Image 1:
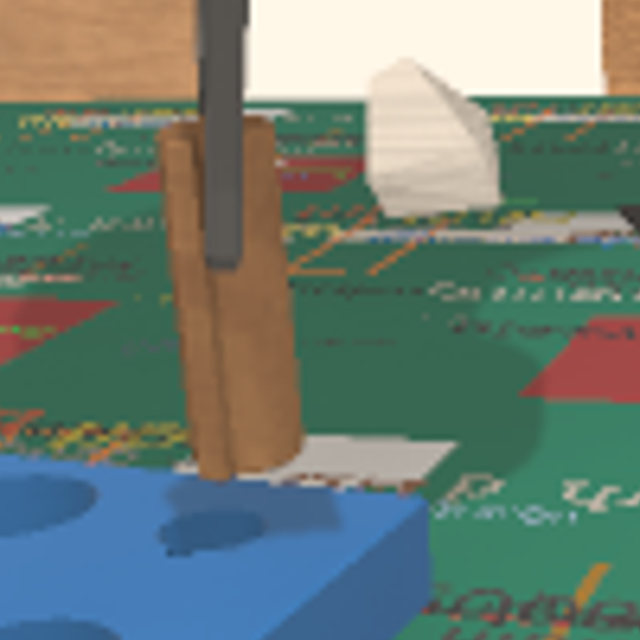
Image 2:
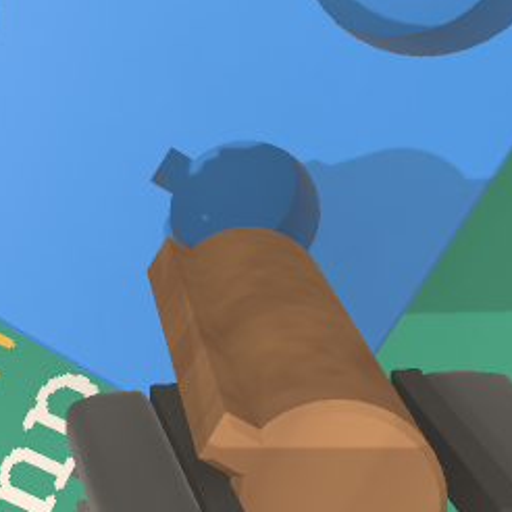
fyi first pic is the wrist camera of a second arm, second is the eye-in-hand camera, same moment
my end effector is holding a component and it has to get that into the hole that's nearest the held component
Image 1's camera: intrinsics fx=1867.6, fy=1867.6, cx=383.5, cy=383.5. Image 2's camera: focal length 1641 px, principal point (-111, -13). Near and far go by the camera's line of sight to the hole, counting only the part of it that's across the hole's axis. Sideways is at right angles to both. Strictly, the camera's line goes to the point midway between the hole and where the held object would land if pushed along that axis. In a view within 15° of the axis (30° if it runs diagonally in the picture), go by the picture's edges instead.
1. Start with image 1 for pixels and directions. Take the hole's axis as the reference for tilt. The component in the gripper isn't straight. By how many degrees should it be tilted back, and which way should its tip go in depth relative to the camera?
2.3°, tip toward the camera
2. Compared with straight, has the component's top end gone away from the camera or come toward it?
Toward
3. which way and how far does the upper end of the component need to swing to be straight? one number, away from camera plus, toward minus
+2.3°
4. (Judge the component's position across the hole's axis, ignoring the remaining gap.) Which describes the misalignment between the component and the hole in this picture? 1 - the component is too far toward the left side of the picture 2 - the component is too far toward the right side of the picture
2
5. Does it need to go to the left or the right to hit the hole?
left
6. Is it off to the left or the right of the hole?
right
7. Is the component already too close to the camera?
Yes
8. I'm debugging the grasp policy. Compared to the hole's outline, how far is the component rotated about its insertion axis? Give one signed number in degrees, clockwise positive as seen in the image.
-2.2°
